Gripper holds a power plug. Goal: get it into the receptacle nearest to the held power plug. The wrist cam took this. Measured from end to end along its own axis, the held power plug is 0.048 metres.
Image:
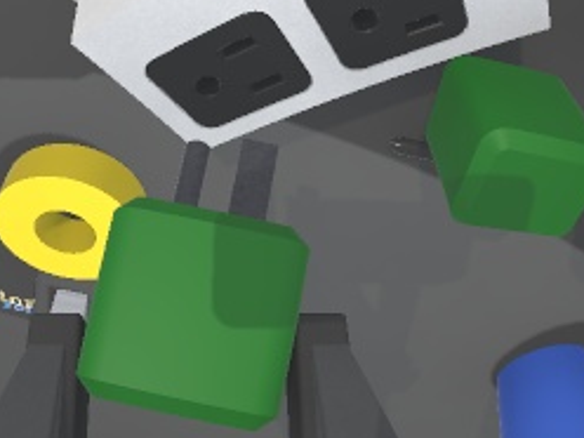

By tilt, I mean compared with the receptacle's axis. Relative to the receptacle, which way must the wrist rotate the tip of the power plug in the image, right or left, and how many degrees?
Left, 16 degrees

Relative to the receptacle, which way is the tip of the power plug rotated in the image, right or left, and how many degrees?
Right, 16 degrees

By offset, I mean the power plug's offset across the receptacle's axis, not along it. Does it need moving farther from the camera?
Yes.

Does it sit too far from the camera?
No.

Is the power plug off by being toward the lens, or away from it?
Toward the lens, 2.0 mm.

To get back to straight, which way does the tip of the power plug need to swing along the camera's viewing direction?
Away from the camera

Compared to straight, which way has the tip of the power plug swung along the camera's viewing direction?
Toward the camera

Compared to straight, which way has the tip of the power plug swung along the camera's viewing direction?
Toward the camera

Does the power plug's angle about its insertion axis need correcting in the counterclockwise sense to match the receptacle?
Yes.

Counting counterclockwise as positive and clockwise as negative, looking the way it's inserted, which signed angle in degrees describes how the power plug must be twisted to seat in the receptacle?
34°

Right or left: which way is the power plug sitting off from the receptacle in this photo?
left
